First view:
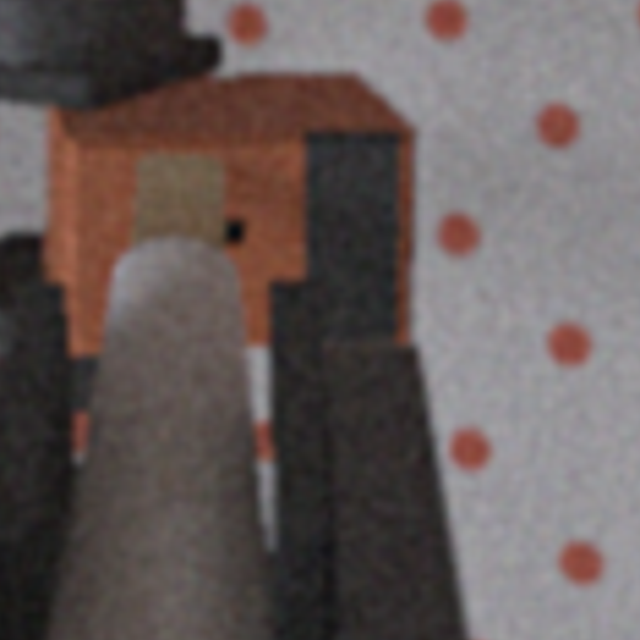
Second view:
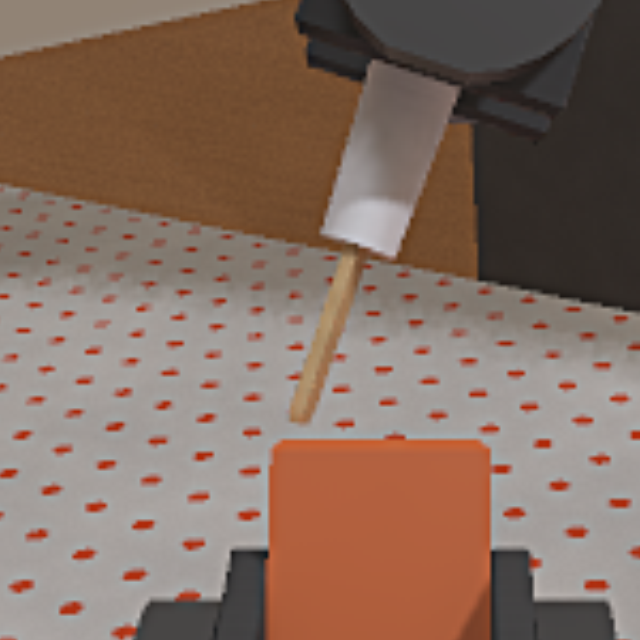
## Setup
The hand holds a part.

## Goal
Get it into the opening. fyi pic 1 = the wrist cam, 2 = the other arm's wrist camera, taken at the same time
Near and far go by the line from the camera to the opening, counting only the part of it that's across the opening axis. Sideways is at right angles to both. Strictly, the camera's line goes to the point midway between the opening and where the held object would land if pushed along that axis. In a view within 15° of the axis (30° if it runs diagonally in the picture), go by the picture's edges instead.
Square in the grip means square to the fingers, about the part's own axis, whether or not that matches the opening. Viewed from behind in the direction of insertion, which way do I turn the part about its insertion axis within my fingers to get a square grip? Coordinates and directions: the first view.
Anticlockwise

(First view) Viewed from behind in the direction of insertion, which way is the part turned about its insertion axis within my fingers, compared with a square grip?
Clockwise

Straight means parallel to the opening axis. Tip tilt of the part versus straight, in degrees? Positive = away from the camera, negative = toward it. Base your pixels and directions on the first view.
-13°

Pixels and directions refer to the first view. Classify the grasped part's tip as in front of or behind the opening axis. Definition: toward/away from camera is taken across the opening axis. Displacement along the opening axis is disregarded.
in front

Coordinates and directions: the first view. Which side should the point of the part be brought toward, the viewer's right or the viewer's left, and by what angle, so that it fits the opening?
The viewer's left, 15°

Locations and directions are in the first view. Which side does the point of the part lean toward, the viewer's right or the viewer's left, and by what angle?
The viewer's right, 15°
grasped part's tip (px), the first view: x=181, y=160
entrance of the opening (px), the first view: x=199, y=233
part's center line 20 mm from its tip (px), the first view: x=171, y=422
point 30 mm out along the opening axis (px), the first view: x=307, y=450
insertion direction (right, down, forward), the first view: [-0.17, -0.09, 0.98]
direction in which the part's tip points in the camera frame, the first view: [-0.02, -0.40, 0.92]
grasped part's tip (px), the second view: x=298, y=422
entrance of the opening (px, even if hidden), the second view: x=373, y=449
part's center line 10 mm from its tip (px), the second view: x=358, y=245
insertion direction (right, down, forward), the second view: [0.00, 0.98, -0.22]
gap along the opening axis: 1.4 mm
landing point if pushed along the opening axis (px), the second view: x=298, y=447
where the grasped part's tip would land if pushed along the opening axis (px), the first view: x=178, y=154

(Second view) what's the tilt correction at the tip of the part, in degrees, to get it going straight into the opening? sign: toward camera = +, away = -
+9°

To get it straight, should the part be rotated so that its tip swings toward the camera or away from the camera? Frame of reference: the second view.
Toward the camera
